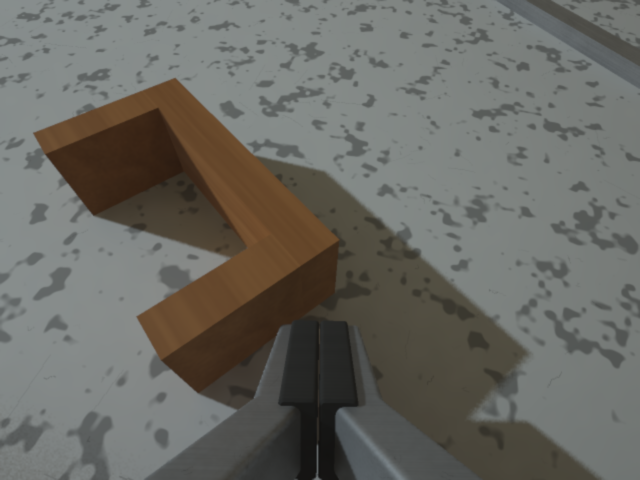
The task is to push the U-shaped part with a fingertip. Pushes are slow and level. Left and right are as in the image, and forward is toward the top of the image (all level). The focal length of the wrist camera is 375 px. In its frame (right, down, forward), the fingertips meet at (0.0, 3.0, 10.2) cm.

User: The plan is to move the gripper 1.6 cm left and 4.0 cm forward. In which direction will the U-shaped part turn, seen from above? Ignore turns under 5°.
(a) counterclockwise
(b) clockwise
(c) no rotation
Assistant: a

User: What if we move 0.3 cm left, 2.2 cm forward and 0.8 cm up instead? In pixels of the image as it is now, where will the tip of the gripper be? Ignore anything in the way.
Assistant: (310, 267)

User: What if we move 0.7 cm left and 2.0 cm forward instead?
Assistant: (297, 284)

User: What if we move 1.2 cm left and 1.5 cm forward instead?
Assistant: (278, 300)

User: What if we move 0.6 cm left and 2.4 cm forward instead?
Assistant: (298, 274)

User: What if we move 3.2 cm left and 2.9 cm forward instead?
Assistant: (217, 260)

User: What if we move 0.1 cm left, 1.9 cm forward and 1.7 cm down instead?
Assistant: (317, 312)
